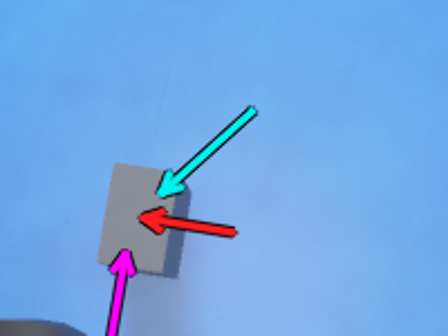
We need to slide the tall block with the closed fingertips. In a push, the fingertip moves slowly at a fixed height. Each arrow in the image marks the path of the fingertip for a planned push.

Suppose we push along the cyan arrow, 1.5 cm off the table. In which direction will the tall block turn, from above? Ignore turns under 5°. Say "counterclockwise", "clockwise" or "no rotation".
counterclockwise
